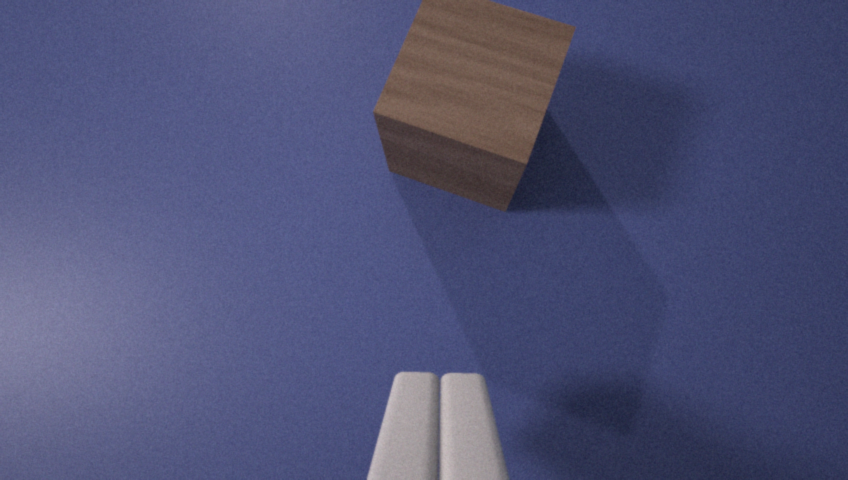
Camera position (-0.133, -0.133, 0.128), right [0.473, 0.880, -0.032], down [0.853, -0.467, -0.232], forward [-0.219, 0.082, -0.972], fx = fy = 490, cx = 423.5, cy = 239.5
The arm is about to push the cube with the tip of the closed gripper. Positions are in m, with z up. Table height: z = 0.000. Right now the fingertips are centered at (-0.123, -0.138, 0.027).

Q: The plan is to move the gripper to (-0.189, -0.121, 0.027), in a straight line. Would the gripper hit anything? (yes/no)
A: yes

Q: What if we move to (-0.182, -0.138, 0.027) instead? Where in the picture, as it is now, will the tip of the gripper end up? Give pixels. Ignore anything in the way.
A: (310, 164)
